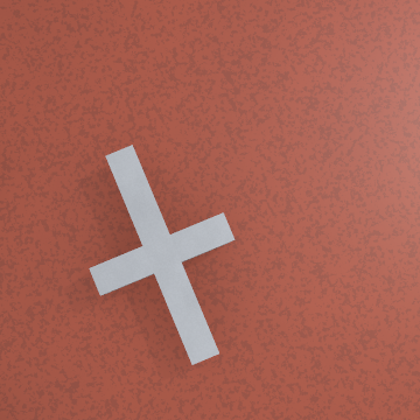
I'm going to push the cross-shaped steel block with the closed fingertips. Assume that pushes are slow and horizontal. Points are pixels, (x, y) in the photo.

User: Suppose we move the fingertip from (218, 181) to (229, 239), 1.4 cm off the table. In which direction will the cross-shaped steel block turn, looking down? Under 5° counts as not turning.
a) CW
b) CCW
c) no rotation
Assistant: a
